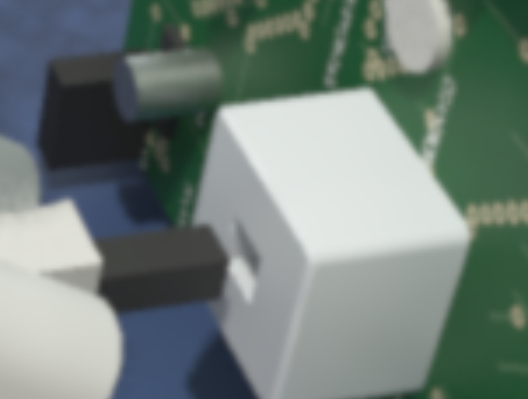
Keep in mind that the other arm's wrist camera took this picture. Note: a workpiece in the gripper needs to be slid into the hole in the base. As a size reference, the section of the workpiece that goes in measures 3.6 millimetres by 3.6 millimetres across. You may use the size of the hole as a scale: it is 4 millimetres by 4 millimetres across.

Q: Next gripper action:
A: It's lined up and straight, so slide it straight in.
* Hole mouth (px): (242, 259)
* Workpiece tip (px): (216, 261)
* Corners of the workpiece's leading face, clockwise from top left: (210, 223), (232, 260), (222, 299), (201, 261)
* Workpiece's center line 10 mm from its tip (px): (76, 280)
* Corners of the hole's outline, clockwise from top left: (235, 217), (260, 258), (249, 301), (225, 260)
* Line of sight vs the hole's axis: 67 degrees
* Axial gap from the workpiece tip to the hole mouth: 1.8 mm
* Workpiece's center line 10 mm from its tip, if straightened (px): (76, 280)
